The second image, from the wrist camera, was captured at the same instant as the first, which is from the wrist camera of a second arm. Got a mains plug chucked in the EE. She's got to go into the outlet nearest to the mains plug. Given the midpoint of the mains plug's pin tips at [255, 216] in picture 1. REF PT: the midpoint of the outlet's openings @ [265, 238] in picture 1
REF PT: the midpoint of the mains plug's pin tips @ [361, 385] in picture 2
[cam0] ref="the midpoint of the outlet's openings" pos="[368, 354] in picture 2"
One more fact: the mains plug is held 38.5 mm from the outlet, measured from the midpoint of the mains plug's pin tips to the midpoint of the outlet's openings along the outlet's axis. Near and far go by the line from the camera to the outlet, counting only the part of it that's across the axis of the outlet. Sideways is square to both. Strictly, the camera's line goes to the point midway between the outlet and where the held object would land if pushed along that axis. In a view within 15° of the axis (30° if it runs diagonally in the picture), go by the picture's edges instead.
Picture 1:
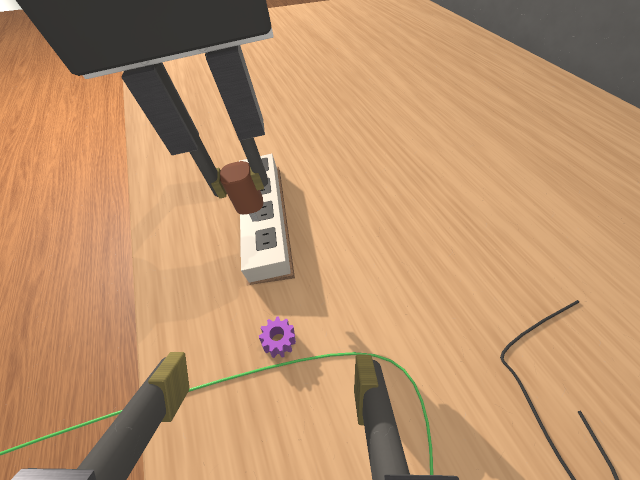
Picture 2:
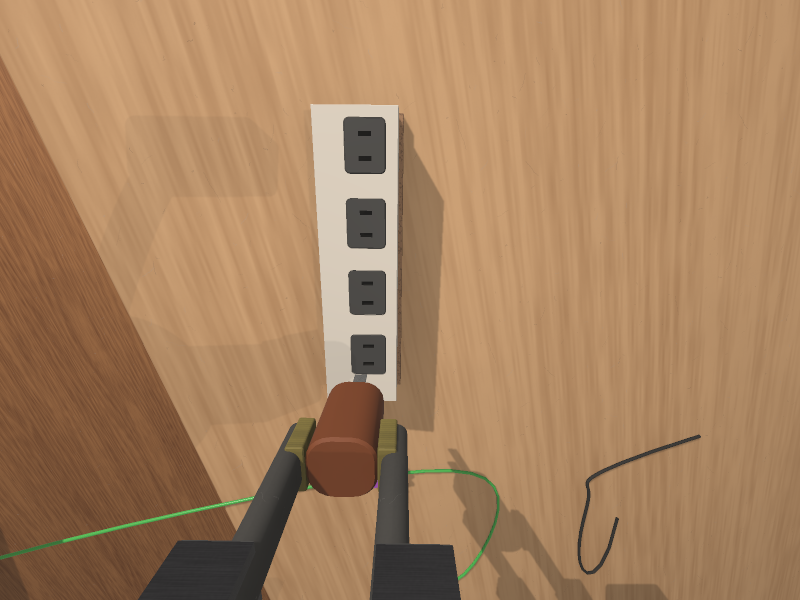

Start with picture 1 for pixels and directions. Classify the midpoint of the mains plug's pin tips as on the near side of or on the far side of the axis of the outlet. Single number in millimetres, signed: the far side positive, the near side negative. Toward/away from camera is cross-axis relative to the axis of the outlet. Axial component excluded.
0

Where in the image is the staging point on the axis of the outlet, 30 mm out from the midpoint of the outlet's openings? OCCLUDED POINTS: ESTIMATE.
[257, 221]

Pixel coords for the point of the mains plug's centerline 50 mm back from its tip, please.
[238, 179]

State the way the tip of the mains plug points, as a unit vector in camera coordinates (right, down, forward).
[0.13, 0.58, 0.80]

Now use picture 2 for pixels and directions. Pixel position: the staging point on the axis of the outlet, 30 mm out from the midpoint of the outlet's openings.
[363, 377]

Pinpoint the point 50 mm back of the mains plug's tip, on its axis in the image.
[345, 452]

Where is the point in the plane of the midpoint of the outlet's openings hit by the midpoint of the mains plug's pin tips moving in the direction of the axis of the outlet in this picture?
[368, 355]

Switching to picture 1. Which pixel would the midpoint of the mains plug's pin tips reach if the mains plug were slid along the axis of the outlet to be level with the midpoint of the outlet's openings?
[265, 238]

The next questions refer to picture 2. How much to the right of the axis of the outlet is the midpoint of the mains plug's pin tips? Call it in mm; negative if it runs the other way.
0

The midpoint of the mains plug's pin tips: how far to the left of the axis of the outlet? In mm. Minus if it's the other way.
0
